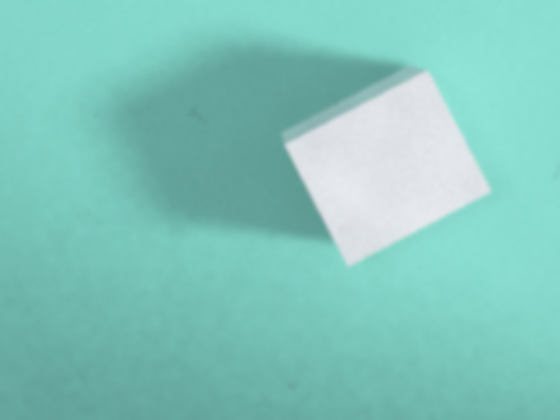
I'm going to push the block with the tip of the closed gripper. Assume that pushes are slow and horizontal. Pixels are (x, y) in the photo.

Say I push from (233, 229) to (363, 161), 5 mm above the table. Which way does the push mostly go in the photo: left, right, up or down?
right

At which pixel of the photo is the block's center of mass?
(381, 160)

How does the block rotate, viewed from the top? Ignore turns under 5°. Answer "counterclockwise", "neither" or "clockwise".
neither
